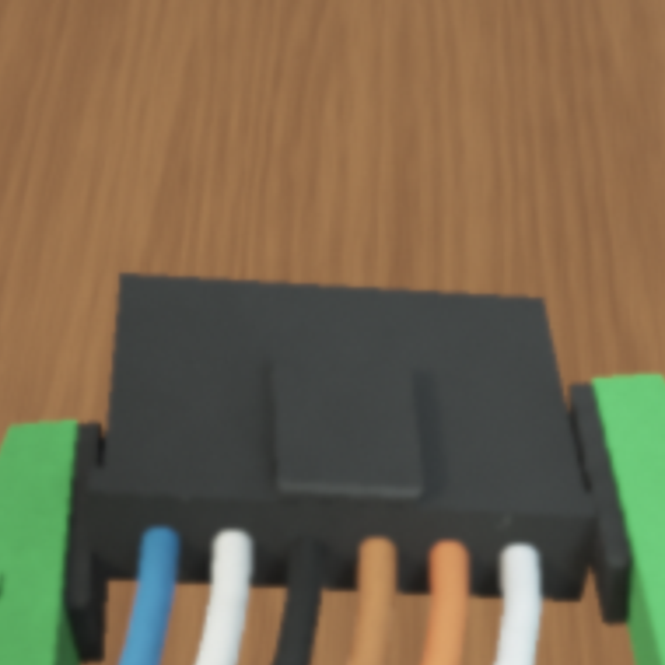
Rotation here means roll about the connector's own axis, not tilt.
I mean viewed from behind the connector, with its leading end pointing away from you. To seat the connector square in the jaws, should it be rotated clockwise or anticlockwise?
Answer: Anticlockwise

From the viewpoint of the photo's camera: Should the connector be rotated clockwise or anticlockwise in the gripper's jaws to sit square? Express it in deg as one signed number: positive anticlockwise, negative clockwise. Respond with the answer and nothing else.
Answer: 10

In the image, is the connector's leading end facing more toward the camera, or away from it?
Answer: Away
